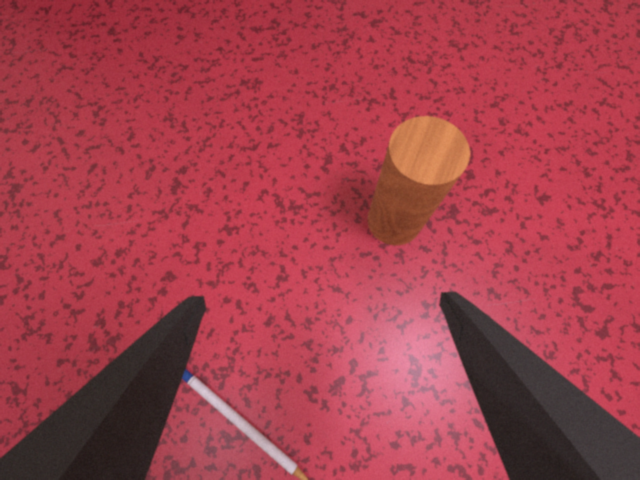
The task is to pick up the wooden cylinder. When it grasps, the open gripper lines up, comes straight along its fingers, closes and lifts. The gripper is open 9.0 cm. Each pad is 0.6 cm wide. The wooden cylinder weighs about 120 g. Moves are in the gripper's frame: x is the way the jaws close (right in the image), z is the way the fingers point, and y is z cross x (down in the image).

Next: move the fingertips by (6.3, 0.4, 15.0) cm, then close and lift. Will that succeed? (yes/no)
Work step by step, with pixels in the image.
Open fingertips: (344, 192) and (459, 190)
Their height above the table: 5.0 cm
Way in: clear.
The fingers overlap it by 4.2 cm from their tips.
Width at the pads: 4.8 cm
Once gripped, the pads press on it head-on.
Weight: about 120 g
Center of mass: (408, 191)
The pads can hold that.
Answer: yes

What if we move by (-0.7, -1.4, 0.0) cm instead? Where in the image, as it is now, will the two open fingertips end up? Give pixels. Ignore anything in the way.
(179, 270) and (425, 266)

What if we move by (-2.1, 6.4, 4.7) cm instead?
(211, 345) and (364, 343)
